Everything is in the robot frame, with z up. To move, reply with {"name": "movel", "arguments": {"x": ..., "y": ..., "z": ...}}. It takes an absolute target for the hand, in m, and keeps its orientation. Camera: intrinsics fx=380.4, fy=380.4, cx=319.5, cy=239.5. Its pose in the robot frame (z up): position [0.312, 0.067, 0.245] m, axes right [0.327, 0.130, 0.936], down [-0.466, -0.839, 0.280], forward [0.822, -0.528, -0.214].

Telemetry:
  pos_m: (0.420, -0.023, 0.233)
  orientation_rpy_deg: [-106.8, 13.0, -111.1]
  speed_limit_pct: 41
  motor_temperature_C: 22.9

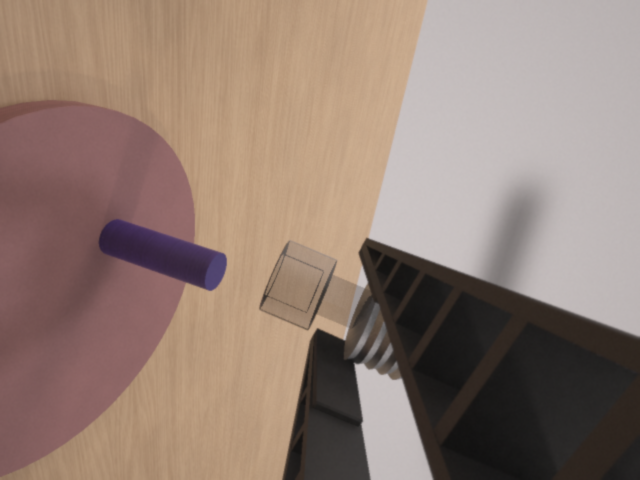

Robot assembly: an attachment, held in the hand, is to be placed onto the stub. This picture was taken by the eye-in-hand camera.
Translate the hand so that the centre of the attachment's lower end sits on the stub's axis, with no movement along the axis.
{"name": "movel", "arguments": {"x": 0.419, "y": -0.029, "z": 0.233}}
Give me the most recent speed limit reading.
41%
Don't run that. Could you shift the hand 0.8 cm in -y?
{"name": "movel", "arguments": {"x": 0.420, "y": -0.031, "z": 0.233}}
